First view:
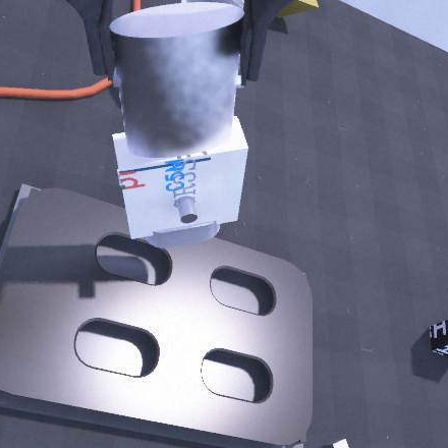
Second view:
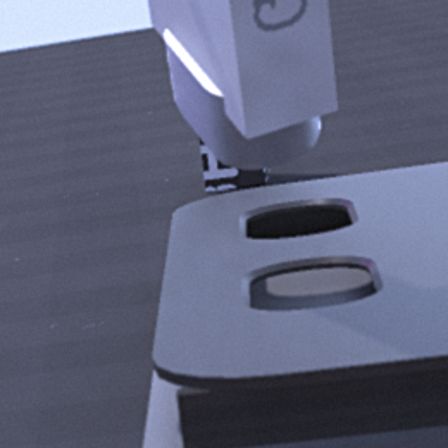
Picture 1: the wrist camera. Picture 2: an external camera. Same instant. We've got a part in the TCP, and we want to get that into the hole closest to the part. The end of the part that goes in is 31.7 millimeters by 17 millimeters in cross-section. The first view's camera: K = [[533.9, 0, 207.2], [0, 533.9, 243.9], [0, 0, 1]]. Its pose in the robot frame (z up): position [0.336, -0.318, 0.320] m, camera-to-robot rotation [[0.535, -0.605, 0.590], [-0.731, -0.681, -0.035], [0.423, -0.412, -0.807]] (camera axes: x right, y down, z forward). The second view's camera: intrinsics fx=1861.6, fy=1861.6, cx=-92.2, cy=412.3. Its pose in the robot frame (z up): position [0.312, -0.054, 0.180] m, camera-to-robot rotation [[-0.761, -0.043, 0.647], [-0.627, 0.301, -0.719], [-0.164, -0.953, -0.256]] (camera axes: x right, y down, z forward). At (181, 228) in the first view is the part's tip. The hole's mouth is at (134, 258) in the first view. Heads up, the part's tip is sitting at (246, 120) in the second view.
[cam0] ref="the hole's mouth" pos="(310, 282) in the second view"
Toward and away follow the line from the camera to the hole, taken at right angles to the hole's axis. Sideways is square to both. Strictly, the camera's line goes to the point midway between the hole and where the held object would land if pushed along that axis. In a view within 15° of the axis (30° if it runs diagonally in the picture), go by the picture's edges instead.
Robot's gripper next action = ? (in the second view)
Tilt the part's back end 23 degrees away from the camera, pivoting on its lower end. Turn it 18 degrees clockwise, as seen from its back end. Move the part 6.9 mm right and 11.1 mm towards the camera. Then guide it straight in.
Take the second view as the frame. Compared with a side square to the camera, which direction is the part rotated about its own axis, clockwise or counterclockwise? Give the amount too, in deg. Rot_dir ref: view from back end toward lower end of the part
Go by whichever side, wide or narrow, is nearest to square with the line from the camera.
counterclockwise, 18 degrees
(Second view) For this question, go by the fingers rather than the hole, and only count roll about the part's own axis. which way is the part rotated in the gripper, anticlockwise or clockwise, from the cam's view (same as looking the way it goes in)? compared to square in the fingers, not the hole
anticlockwise
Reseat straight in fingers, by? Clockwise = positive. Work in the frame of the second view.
+14°
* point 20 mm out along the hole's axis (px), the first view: (150, 239)
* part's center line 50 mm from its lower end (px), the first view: (180, 149)
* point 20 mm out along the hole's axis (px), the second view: (296, 155)
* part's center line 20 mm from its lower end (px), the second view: (231, 7)
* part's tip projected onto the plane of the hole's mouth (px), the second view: (264, 272)
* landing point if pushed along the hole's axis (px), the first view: (160, 252)
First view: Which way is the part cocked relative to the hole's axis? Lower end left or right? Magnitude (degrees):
right, 21 degrees
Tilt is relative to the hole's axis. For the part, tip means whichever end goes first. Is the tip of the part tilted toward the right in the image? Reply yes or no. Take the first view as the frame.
yes
